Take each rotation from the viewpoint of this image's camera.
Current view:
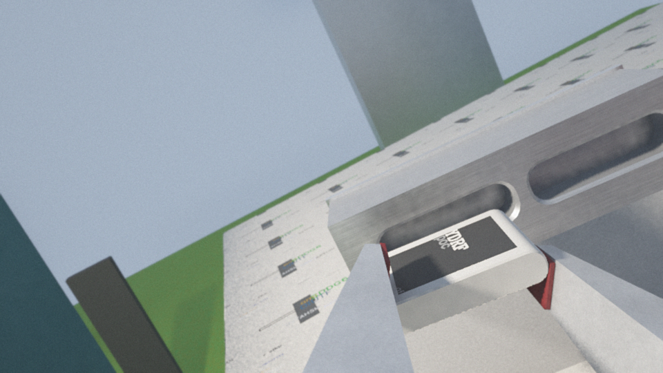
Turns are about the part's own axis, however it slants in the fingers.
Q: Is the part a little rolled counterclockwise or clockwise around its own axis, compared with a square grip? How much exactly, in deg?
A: Counterclockwise, 24°
